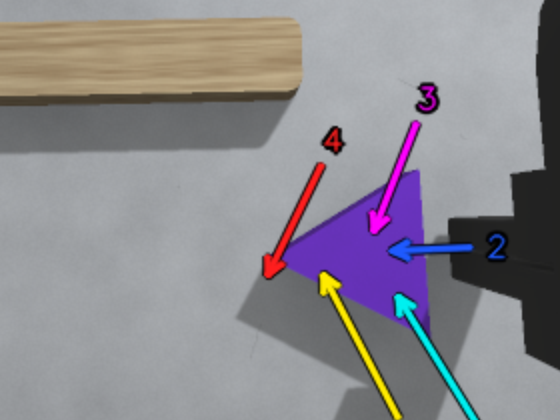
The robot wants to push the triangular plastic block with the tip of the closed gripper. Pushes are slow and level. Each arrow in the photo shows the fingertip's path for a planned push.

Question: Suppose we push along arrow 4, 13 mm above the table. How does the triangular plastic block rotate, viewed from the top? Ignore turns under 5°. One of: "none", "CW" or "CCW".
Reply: CCW

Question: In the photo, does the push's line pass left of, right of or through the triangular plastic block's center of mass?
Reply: Left of it

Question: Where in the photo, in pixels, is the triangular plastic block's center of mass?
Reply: [367, 253]

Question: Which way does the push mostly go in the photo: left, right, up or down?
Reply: down

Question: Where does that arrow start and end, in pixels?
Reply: From [321, 165] to [267, 274]
